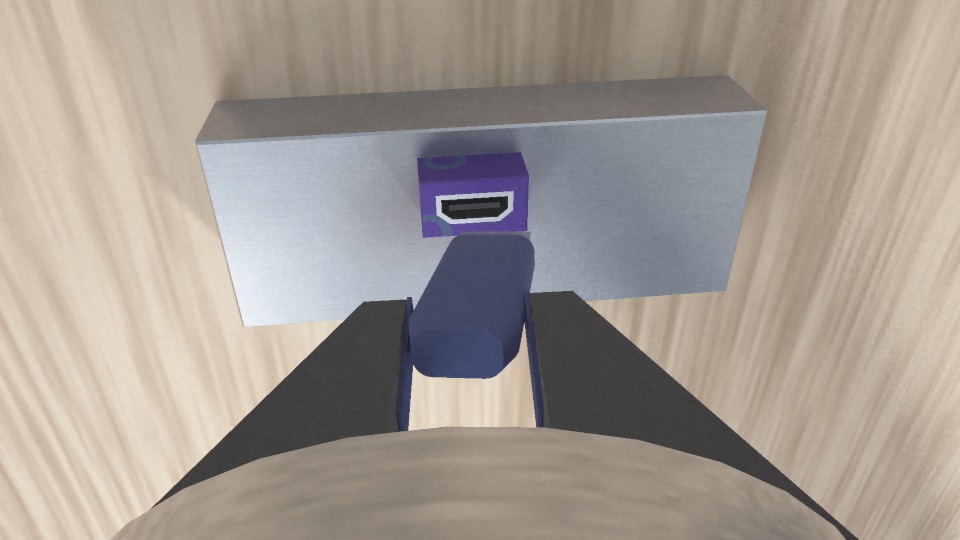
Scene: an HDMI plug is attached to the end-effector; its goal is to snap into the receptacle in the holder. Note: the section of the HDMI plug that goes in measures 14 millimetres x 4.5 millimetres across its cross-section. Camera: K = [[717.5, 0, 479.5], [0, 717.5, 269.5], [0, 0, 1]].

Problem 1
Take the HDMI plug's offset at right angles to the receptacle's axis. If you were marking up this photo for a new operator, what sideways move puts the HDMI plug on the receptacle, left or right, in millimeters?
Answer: Left, 3.0 mm
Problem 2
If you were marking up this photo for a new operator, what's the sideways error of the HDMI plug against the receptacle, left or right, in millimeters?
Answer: Right, 3.0 mm
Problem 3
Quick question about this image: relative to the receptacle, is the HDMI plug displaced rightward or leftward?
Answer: It's displaced rightward.
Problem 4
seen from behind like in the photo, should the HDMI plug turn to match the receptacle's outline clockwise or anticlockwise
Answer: clockwise
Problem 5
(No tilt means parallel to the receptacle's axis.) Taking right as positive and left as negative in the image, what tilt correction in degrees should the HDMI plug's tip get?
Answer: -11°
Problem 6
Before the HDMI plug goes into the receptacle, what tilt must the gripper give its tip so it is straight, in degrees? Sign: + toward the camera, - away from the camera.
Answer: +16°
